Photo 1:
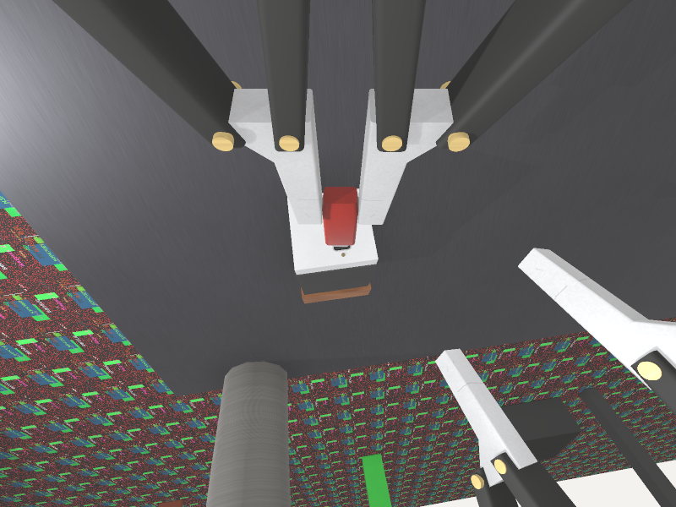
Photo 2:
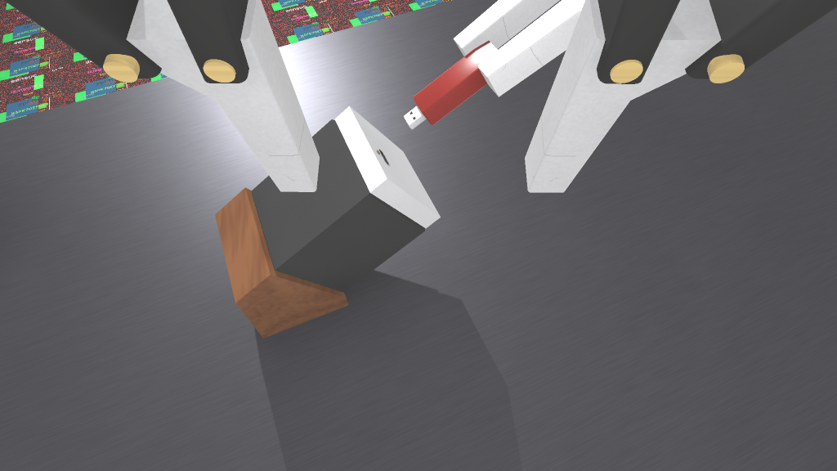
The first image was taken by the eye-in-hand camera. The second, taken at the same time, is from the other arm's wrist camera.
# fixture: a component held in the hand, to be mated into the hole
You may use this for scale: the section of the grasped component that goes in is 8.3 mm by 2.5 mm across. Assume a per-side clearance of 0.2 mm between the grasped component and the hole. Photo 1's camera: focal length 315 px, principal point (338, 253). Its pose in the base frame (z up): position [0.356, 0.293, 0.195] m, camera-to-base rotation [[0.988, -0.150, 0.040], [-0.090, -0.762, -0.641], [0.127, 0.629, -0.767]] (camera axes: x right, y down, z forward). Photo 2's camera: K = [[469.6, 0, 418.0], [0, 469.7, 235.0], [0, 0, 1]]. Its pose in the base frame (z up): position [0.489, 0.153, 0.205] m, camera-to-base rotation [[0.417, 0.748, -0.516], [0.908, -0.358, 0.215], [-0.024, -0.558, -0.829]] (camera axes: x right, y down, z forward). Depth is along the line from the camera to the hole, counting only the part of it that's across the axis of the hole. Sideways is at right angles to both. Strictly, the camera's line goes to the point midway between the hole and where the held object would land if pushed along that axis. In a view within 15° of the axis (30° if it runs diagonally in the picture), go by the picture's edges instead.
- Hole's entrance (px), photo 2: (384, 157)
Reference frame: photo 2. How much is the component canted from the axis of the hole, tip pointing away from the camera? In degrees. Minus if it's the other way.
-3
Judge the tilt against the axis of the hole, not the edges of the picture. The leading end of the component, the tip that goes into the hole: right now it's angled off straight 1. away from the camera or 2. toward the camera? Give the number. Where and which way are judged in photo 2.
2
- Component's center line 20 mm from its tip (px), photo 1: (340, 224)
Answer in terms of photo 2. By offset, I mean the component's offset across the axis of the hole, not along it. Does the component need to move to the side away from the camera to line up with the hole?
Yes
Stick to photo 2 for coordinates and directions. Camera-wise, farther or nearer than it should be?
Nearer
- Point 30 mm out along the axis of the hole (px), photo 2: (443, 107)
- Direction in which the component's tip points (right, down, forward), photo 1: [0.01, 0.38, 0.92]
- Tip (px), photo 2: (407, 123)
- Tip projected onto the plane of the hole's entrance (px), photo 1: (339, 255)
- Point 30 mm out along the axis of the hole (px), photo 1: (343, 222)
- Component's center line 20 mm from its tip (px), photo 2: (450, 90)
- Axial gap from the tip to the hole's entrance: 15.9 mm
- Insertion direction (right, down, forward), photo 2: [-0.77, 0.58, 0.26]
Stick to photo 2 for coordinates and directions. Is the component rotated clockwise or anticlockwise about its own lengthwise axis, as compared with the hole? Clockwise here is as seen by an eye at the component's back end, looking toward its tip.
Clockwise
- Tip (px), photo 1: (340, 244)
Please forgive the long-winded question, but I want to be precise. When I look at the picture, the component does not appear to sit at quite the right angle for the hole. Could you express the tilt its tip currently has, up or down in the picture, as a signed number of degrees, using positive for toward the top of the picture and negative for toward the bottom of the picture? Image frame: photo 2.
+2°
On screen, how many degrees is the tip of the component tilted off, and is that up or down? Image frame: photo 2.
2°, up
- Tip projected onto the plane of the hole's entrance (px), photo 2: (376, 149)
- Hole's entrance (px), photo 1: (342, 247)
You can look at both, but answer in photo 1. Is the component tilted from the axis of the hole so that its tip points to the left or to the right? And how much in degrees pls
1° right
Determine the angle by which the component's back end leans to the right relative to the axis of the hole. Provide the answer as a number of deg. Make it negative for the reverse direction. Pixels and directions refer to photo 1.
-1
